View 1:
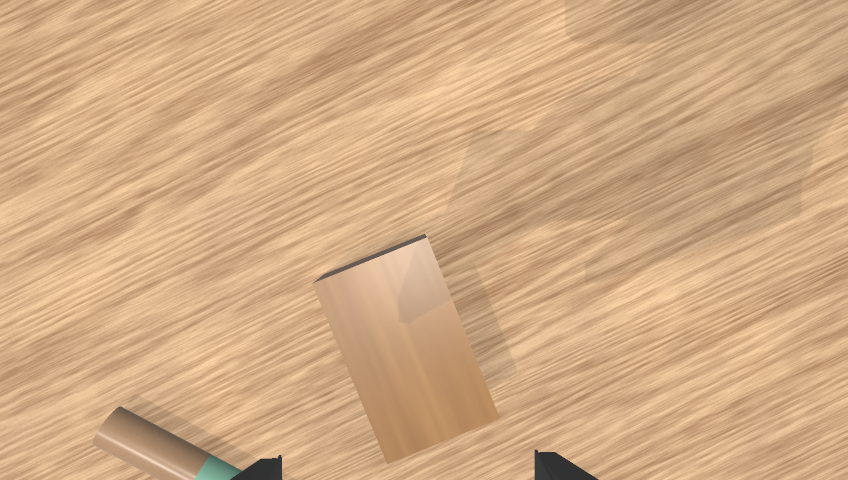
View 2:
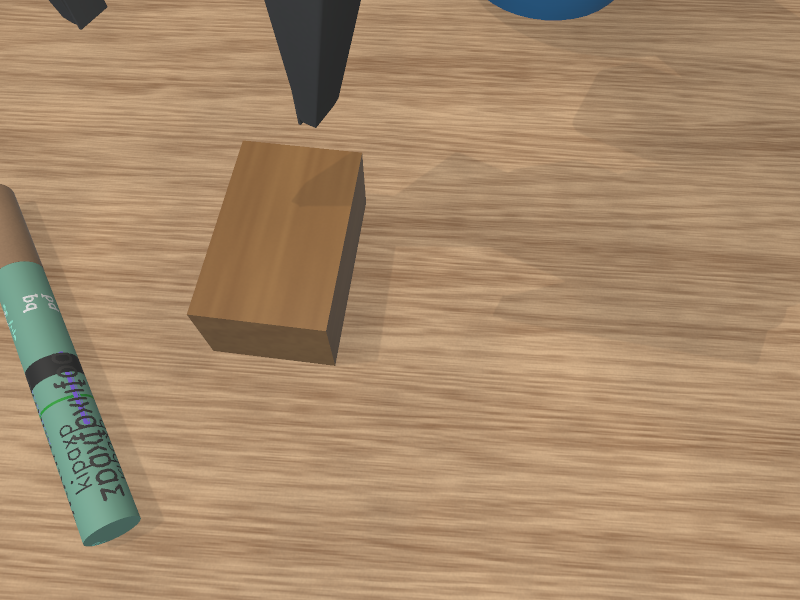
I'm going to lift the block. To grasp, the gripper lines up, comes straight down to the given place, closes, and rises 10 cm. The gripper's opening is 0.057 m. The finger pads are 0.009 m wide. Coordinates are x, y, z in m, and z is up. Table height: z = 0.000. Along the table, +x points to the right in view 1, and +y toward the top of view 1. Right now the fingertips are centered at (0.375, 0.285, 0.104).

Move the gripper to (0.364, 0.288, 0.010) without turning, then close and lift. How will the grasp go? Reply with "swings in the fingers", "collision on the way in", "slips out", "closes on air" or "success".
collision on the way in

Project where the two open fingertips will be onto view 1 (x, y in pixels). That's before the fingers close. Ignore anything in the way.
(305, 355) and (452, 353)
